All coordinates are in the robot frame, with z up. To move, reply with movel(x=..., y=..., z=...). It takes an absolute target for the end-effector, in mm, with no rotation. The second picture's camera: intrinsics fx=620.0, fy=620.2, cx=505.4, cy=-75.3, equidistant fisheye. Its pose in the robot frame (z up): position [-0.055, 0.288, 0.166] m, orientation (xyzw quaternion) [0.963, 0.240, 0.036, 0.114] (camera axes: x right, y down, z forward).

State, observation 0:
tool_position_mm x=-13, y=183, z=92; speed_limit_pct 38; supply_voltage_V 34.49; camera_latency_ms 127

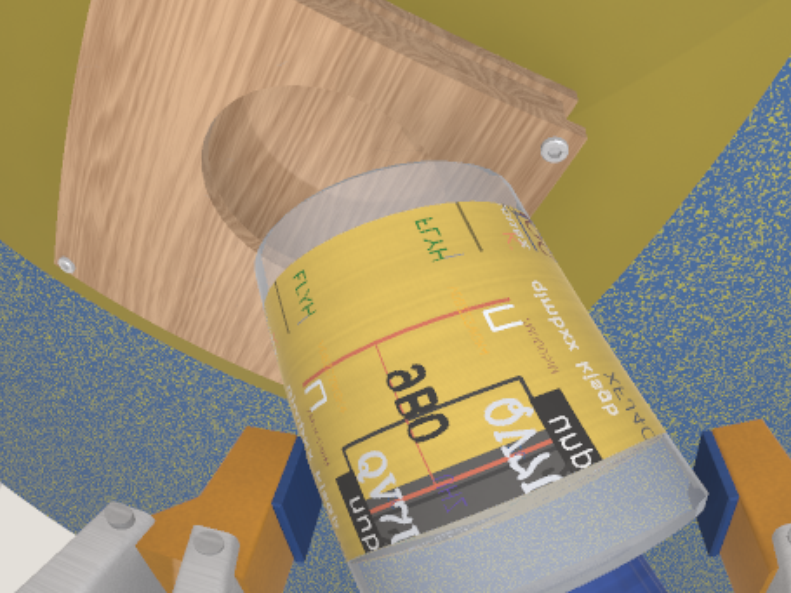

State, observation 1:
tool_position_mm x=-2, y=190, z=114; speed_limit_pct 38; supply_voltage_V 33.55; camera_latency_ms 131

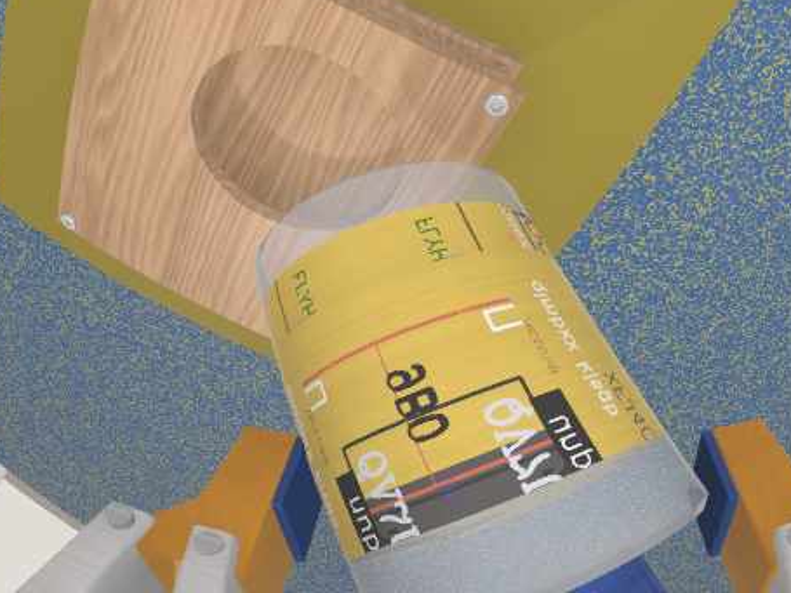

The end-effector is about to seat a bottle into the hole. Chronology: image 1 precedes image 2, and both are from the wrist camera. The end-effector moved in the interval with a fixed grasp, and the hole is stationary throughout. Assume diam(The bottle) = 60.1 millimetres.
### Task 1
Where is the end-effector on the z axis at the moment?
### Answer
114 mm
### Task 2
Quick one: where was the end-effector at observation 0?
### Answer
x=-13, y=183, z=92
